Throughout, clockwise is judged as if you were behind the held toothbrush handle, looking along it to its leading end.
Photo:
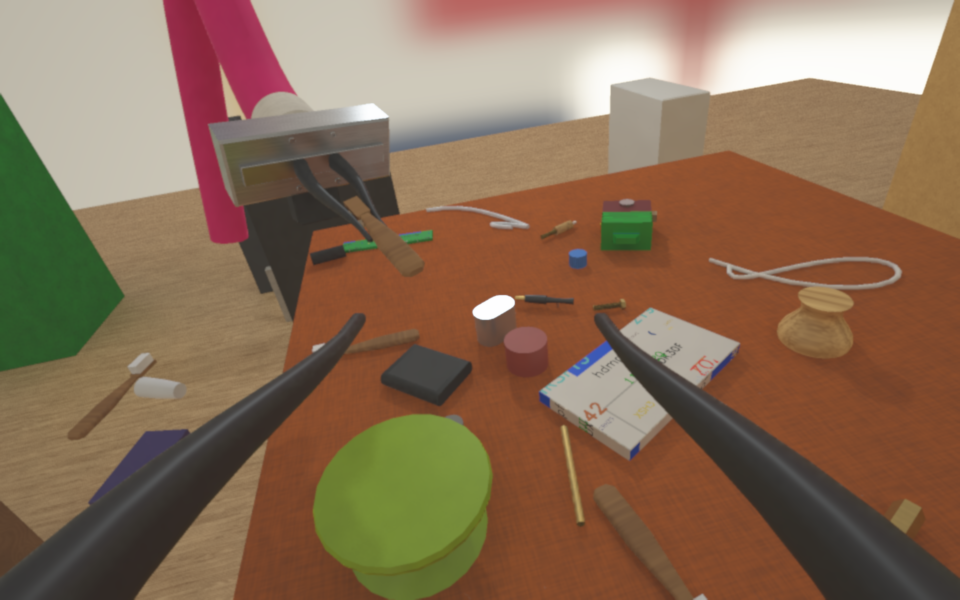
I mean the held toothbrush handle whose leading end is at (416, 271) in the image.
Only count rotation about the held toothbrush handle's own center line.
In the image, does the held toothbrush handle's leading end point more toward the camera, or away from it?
Toward
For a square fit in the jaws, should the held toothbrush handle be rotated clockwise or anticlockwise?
Anticlockwise
